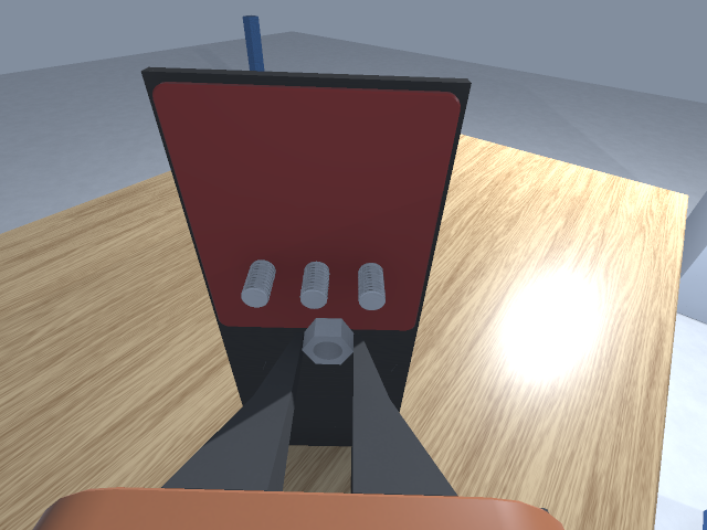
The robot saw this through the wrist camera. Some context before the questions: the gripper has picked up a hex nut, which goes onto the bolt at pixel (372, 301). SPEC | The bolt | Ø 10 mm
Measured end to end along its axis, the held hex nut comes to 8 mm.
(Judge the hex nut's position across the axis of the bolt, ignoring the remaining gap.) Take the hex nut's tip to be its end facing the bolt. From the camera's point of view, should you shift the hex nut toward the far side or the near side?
The near side
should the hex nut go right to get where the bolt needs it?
yes
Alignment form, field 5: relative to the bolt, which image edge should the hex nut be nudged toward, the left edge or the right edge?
Right edge
